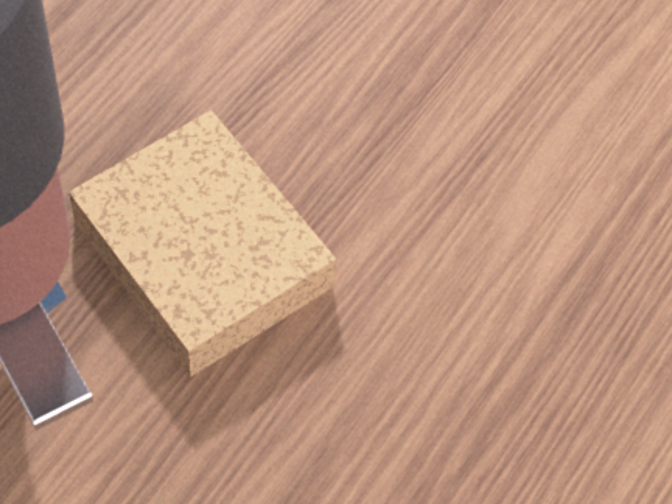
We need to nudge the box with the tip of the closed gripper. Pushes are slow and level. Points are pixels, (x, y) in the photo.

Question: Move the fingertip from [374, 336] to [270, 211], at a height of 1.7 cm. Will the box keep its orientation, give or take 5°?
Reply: No
